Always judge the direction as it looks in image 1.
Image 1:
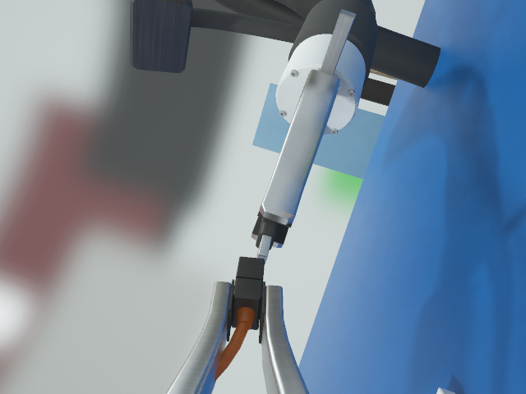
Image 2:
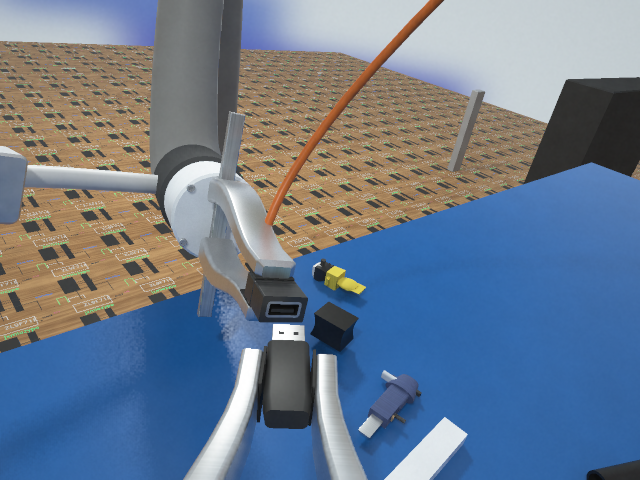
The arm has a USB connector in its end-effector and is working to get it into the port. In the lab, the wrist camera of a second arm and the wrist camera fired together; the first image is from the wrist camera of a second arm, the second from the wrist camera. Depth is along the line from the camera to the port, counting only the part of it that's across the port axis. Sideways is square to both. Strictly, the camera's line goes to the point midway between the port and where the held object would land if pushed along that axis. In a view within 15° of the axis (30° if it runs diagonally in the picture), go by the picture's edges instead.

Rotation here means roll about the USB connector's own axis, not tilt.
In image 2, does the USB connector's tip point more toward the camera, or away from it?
away
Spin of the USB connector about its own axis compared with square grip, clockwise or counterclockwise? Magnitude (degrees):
0°
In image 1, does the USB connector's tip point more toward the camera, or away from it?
toward
